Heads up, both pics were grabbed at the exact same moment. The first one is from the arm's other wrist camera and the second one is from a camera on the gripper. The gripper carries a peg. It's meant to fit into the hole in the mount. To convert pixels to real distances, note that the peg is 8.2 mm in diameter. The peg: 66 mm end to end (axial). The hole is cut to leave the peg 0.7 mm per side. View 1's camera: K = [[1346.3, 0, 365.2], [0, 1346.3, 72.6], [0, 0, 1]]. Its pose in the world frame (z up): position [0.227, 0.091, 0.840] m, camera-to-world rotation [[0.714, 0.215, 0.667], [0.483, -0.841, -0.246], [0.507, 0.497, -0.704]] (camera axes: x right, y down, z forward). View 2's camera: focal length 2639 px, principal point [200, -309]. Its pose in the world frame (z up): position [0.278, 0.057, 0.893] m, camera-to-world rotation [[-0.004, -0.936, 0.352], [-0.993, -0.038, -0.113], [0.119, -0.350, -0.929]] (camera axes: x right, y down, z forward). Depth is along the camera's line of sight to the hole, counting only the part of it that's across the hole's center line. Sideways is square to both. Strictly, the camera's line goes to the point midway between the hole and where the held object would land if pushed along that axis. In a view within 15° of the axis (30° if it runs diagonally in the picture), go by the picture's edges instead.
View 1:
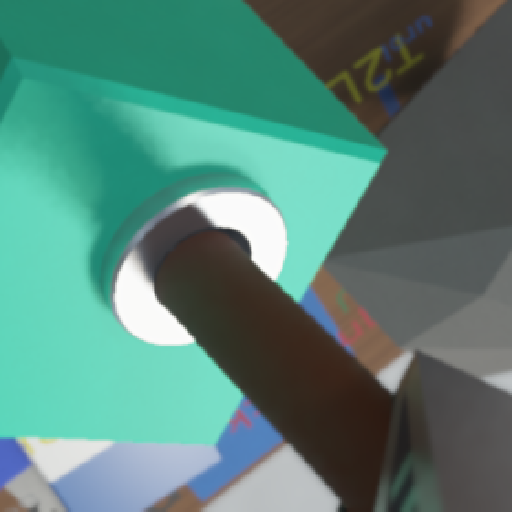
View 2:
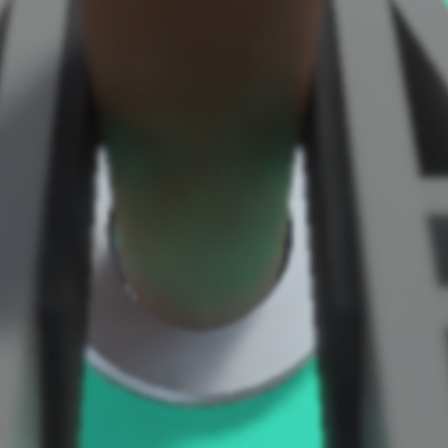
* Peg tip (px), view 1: [198, 273]
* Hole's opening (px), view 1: [203, 270]
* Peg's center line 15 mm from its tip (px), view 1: [292, 369]
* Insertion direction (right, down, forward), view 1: [-0.51, -0.50, 0.70]
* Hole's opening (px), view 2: [200, 230]
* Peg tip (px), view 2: [200, 248]
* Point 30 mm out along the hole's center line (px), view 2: [289, 110]
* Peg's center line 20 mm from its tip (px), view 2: [200, 163]
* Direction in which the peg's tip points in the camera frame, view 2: [0.00, 0.38, 0.93]
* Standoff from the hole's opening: 0.6 mm
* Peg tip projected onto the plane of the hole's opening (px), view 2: [199, 250]
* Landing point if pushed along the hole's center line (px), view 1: [194, 268]
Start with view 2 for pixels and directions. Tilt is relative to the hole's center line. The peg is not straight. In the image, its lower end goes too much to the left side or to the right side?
right
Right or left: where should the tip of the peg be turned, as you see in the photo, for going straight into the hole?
left
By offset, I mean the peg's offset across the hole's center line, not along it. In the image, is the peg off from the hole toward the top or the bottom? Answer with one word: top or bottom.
bottom
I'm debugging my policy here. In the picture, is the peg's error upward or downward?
Downward
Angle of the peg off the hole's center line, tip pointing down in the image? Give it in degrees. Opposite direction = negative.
2
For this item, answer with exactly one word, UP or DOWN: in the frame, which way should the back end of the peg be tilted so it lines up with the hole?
DOWN
